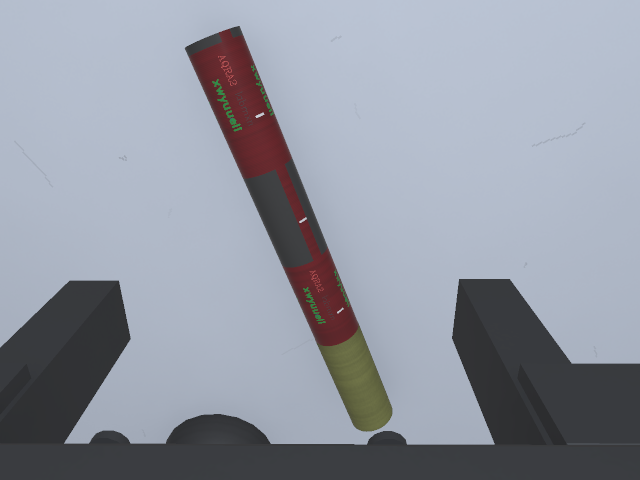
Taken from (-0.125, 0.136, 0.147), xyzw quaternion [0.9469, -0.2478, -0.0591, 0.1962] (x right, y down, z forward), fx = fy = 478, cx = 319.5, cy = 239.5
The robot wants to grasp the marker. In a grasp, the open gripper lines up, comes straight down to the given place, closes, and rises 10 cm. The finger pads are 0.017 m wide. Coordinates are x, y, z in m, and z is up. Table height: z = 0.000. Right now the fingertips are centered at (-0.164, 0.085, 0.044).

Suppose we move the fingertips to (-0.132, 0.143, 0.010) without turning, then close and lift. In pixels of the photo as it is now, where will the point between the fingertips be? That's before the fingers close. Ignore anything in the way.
(290, 18)

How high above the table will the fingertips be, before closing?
0.010 m

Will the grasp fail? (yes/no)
yes
